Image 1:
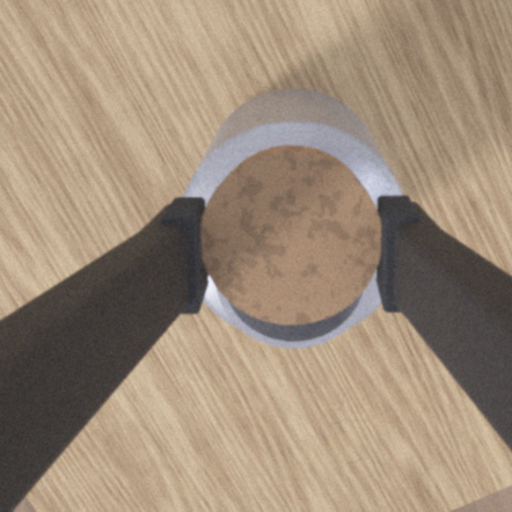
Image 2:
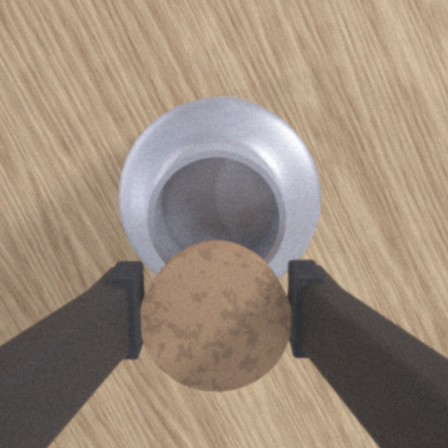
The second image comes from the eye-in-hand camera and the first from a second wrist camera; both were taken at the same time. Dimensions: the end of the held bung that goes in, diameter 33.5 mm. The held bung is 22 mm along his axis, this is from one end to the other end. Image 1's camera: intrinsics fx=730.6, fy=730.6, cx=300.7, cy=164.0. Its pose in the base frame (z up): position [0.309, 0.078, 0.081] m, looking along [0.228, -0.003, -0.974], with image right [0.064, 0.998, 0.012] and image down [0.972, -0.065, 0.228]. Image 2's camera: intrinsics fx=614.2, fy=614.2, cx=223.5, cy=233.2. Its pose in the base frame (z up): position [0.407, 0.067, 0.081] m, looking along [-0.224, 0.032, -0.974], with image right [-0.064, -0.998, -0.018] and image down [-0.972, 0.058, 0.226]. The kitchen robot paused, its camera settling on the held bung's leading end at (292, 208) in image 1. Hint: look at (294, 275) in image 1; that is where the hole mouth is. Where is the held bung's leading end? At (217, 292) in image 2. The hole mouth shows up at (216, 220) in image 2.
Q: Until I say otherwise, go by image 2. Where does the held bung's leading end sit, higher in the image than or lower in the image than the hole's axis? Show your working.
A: Leading end at (217, 292), hole at (216, 220)
Gap along the axis ≈ 6.0 mm
Pushed straight in, it lands at (217, 285)
Its miss has a component of 65.0 px toward the bottom of the picture
Scale that way ≈ 3.53 px/mm
Offset = 65.0 / 3.53 = 18.4 mm
Answer: lower
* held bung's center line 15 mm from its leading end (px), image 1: (291, 229)
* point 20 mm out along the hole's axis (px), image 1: (294, 311)
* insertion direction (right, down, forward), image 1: [-0.01, -0.23, 0.97]
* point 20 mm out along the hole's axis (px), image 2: (214, 237)
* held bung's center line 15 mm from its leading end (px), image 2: (216, 311)
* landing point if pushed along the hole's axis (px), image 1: (292, 200)
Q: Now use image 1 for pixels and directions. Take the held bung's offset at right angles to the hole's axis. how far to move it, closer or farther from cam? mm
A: farther, 18.4 mm
